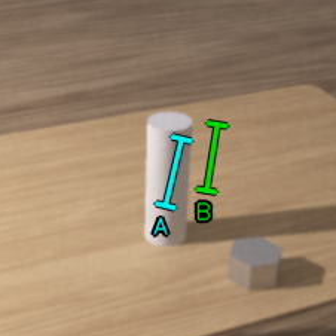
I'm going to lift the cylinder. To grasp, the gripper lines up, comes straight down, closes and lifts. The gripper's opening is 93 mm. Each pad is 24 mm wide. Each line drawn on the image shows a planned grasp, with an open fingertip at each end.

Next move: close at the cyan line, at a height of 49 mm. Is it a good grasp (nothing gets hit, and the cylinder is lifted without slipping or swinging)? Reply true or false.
true
